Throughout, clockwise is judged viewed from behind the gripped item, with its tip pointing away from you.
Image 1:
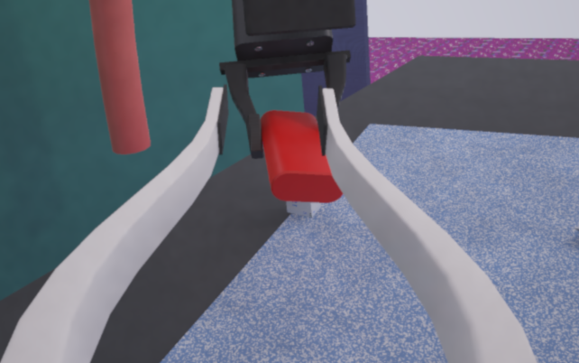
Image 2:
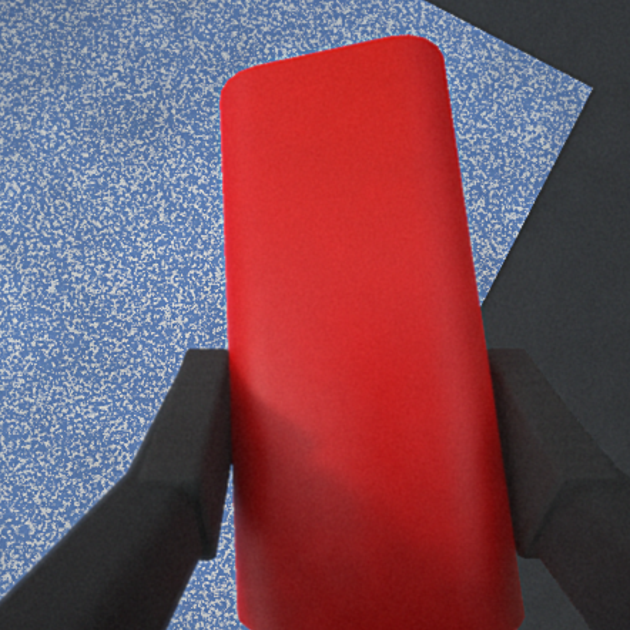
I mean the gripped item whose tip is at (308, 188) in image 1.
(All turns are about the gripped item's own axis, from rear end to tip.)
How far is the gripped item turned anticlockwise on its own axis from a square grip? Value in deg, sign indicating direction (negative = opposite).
12
